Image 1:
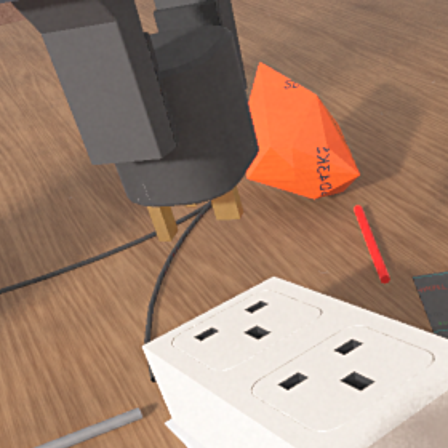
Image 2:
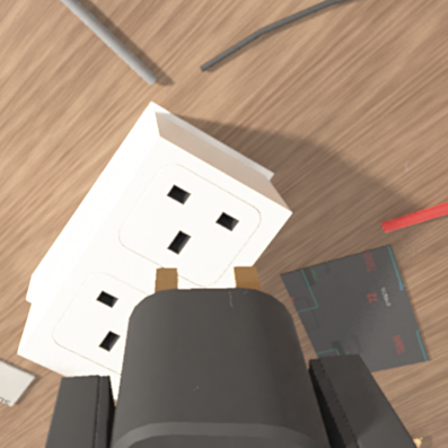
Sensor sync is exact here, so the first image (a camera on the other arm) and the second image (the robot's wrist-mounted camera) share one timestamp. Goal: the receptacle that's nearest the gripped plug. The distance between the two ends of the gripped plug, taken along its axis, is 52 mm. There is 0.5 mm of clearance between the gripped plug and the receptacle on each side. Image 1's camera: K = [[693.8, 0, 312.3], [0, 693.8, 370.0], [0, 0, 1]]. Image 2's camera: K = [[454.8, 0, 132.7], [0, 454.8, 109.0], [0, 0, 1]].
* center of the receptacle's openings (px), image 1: (245, 326)
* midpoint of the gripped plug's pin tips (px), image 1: (209, 218)
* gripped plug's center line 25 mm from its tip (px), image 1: (186, 143)
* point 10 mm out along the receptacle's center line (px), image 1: (237, 302)
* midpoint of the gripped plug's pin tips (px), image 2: (207, 297)
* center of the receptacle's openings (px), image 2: (189, 227)
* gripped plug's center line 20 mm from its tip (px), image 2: (211, 355)
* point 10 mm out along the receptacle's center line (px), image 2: (193, 241)
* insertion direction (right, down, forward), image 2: [-0.01, -0.26, 0.96]
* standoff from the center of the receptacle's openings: 40.7 mm
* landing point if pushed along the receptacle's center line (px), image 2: (189, 226)
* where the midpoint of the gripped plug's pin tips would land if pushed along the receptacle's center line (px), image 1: (244, 327)

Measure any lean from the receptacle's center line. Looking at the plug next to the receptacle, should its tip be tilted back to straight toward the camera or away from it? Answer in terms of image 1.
Its tip should be tilted back toward the camera.

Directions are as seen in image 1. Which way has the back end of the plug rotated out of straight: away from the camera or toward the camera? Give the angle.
Toward the camera, 8°

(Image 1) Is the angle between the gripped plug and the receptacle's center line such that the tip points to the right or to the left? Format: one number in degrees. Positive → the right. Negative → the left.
-1

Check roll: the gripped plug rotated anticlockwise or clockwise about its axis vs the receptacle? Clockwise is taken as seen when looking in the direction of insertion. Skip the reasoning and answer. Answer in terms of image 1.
anticlockwise
